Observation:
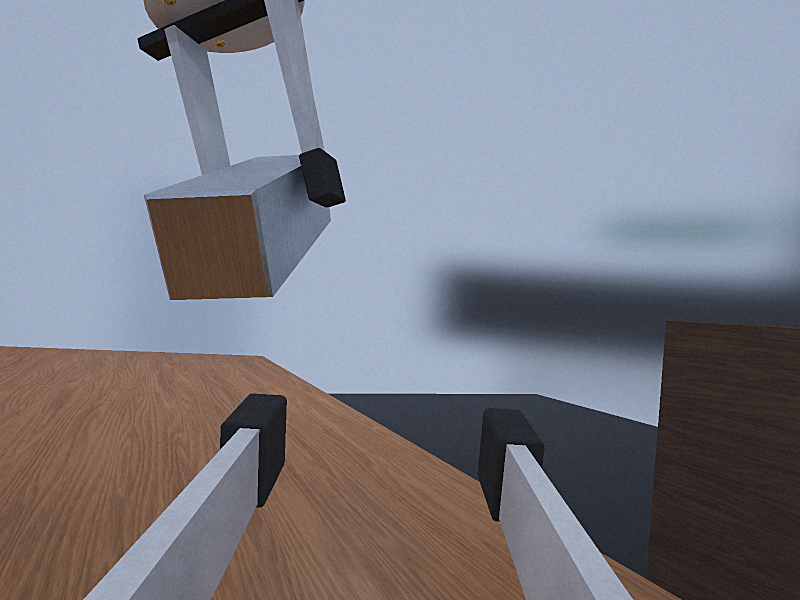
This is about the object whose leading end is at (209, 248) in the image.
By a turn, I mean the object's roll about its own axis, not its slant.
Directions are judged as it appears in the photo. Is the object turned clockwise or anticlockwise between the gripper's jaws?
clockwise
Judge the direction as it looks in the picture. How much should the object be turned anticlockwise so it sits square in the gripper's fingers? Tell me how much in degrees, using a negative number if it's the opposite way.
15
